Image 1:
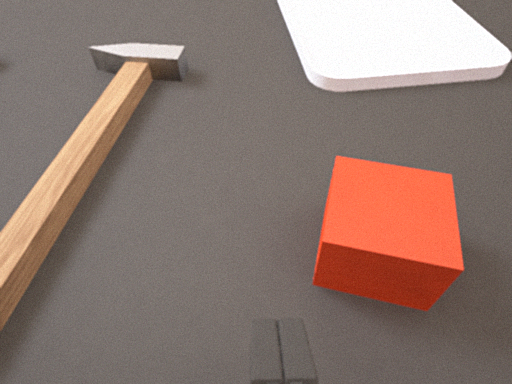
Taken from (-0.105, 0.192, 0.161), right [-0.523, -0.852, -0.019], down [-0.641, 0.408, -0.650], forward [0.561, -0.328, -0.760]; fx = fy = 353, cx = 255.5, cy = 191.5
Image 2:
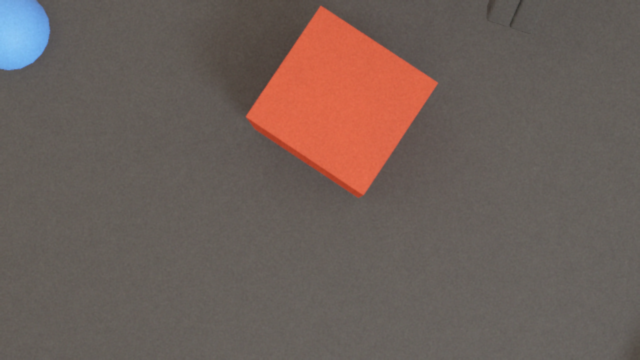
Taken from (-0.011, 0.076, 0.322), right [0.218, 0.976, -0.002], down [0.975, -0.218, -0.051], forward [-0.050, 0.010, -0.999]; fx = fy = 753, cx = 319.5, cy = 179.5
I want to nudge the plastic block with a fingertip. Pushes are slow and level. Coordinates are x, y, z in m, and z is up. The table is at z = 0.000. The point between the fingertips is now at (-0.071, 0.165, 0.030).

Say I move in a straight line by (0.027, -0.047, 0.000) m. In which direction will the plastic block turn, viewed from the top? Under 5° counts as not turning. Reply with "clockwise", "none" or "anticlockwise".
clockwise

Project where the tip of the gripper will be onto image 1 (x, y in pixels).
(331, 228)

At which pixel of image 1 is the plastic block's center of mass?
(380, 231)

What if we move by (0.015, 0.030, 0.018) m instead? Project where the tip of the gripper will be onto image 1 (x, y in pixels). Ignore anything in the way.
(173, 327)

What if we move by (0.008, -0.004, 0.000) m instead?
(273, 313)
